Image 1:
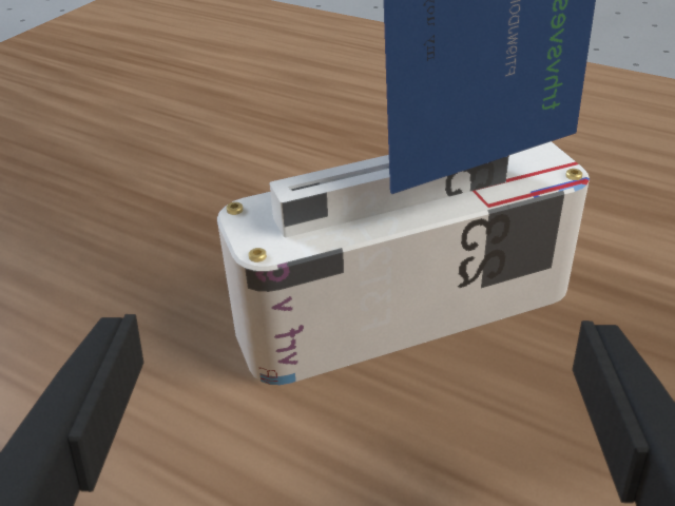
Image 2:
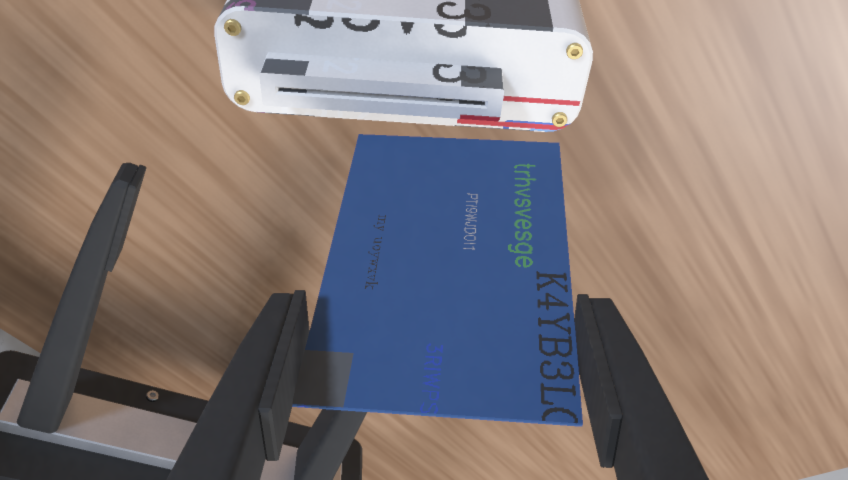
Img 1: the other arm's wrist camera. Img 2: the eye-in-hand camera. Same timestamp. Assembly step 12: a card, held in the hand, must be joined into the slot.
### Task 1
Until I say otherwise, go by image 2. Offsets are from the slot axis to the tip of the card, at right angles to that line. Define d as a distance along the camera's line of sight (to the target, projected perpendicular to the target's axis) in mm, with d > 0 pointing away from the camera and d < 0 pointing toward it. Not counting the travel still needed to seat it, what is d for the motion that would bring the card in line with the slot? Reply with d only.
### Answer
-10.5
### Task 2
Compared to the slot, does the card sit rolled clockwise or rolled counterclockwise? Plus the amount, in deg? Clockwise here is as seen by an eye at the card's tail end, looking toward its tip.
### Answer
4° counterclockwise
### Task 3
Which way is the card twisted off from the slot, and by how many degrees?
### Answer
Counterclockwise, 4°
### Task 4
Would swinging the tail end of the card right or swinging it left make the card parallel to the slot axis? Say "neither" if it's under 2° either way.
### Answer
right
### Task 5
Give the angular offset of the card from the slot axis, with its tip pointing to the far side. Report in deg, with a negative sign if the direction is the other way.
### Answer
-1
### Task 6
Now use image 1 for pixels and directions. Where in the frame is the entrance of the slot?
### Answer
(392, 164)
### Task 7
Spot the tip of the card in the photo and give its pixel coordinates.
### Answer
(486, 162)
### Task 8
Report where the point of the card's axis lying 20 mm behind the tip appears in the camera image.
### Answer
(491, 90)
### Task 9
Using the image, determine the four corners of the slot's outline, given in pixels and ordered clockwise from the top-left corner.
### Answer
(294, 186), (482, 142), (484, 144), (296, 188)
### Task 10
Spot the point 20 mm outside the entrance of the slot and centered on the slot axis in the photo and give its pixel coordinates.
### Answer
(393, 92)
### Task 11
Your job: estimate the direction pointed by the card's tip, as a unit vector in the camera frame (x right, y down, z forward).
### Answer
[0.07, 0.76, 0.64]
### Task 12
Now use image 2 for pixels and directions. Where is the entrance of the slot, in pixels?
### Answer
(381, 97)
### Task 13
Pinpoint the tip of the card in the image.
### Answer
(458, 139)
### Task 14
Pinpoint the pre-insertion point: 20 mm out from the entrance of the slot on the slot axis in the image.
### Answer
(375, 143)
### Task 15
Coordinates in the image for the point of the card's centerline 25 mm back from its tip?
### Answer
(453, 200)
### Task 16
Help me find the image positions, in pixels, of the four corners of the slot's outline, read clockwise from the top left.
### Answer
(281, 88), (481, 102), (481, 106), (281, 92)
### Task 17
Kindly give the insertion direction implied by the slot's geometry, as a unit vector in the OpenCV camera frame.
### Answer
[0.04, -0.68, 0.73]
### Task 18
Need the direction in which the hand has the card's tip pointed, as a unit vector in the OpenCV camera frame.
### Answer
[0.08, -0.69, 0.72]
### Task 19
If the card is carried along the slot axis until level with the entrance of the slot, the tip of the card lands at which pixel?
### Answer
(458, 136)
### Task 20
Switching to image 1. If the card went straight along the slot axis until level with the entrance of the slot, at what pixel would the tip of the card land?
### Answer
(486, 167)
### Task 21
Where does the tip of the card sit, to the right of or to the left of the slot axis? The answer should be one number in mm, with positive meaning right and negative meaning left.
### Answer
23.4
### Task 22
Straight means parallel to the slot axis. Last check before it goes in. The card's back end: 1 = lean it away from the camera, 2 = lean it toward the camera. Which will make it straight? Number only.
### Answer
1
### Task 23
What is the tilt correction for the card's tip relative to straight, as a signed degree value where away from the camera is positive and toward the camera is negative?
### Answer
-2°
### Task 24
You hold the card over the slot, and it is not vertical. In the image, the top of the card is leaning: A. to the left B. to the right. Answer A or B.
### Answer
A
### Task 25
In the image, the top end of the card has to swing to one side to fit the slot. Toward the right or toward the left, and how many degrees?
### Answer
Toward the right, 2°
